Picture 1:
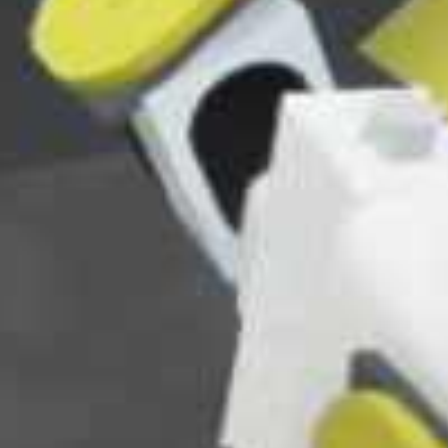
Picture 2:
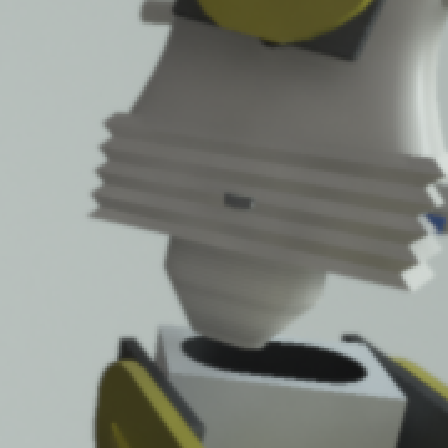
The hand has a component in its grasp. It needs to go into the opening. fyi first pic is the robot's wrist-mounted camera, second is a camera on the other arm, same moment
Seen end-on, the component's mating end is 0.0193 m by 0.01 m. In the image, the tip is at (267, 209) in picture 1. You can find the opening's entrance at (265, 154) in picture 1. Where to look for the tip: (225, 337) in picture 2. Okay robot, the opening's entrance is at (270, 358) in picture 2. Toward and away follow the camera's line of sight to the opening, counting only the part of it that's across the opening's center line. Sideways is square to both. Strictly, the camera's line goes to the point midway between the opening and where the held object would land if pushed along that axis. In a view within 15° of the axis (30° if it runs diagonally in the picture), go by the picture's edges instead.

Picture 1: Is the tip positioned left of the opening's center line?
yes
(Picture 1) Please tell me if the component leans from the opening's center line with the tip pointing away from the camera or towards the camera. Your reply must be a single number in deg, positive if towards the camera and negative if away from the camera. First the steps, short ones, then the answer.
Tip at (267, 209)
20 mm back along its center line: (347, 323)
If it were straight, that would be at (365, 327)
The difference has a component of 12.6 px towards the camera
At about 8.0 px/mm, that's 12.6 / 8.0 = 1.6 mm
Its rear end leans asin(1.6 / 20) = 5° that way, so its tip points away from the camera
Final answer: -5
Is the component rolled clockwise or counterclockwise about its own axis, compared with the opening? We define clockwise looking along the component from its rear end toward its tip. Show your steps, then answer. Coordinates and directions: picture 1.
Across its tip, its midline runs from (244, 211) to (289, 208)
Matched to the opening, that would run from (245, 220) to (288, 199)
So it's rolled about 28° clockwise
Final answer: clockwise
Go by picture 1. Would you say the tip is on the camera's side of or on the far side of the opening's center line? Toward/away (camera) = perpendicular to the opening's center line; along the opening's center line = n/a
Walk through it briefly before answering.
Picture 1: tip at (267, 209), opening at (265, 154)
Picture 2: tip at (225, 337), opening at (270, 358)
Let g be the gap along the axis, d the offset away from picture 1's camera, and s the offset to the right in picture 1
s ≈ -3.3 mm
In picture 1 it looks 4.4 mm out along the axis: 0.65 g + 0.76 d + 0.01 s = 4.4
In picture 2 it looks 1.6 mm out along the axis: 0.93 g - 0.16 d - 0.33 s = 1.6
Solving: g = 1.4 mm, d = 4.7 mm
Final answer: far side
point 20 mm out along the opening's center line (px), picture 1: (364, 266)
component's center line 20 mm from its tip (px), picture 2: (259, 189)
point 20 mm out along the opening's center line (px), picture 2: (298, 208)
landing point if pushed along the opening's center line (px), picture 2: (224, 346)
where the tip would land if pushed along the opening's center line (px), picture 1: (261, 202)
